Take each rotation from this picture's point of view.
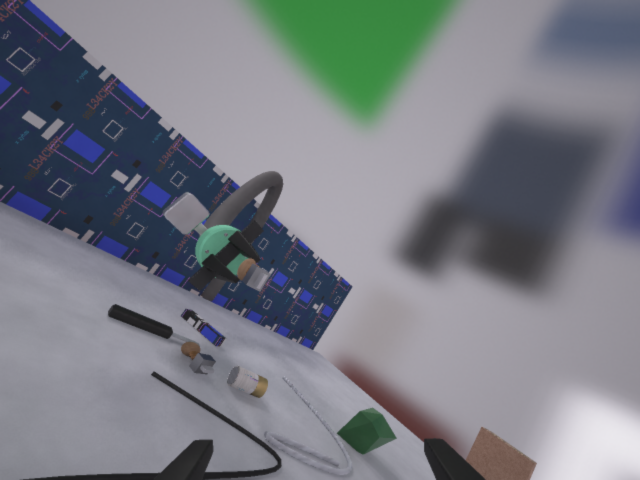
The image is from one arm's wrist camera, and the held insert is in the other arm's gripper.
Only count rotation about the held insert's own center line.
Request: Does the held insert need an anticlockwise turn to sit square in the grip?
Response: No
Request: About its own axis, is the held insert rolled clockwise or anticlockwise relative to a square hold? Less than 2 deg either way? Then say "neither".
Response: Anticlockwise
